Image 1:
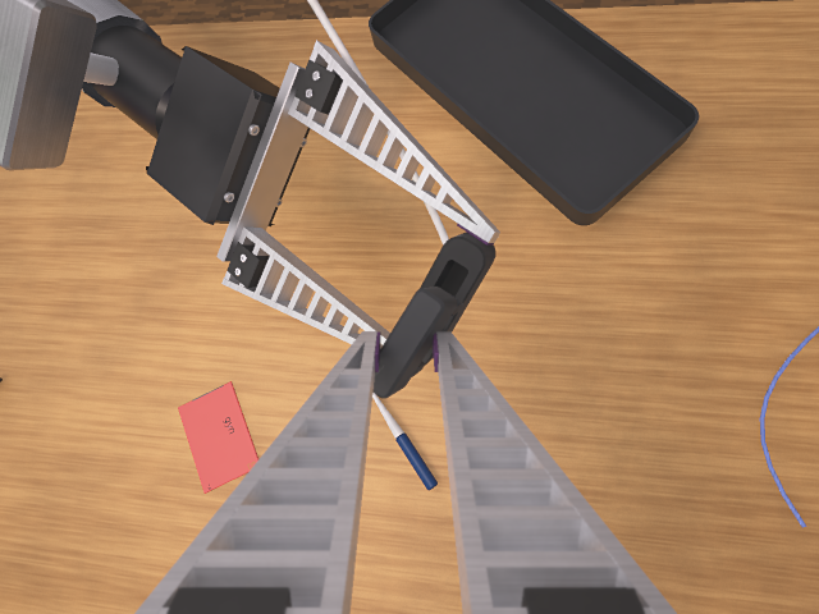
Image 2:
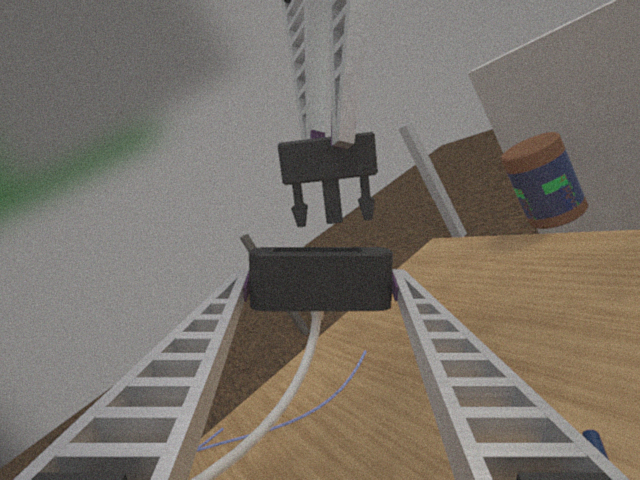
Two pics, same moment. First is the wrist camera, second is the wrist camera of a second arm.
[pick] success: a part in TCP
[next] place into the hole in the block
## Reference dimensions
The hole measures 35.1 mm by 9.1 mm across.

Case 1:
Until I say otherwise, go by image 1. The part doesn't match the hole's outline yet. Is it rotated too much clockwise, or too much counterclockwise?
It's rotated too much clockwise.
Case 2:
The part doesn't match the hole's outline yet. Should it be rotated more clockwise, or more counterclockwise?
It should be rotated more counterclockwise.
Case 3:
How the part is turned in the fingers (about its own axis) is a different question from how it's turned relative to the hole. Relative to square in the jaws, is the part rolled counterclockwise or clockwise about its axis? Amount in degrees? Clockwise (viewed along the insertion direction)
clockwise, 32.5 degrees
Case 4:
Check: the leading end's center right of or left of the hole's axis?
right
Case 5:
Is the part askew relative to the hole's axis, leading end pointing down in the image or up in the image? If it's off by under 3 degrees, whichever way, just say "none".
down
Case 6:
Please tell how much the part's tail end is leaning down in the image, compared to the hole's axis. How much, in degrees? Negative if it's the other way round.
-8.3
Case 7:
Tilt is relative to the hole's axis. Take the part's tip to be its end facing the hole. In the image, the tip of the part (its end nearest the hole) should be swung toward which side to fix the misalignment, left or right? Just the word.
left
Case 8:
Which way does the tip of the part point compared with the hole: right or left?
Right
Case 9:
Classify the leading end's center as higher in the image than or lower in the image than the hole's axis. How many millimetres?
lower, 9 mm
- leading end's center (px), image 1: (434,332)
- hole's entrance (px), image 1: (437,302)
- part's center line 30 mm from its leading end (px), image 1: (405,343)
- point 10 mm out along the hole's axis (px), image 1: (430,308)
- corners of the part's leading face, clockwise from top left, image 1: (447,292), (464,304), (421,371), (405,359)
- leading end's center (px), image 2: (334,221)
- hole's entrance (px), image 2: (317,249)
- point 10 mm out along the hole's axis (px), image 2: (317,225)
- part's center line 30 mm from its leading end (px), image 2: (326,147)
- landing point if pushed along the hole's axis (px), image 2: (334,247)
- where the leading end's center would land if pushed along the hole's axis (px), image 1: (441,325)
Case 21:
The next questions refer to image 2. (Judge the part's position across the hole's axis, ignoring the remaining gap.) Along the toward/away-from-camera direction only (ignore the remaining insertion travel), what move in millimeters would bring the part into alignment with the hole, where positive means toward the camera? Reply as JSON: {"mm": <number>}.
{"mm": 6}
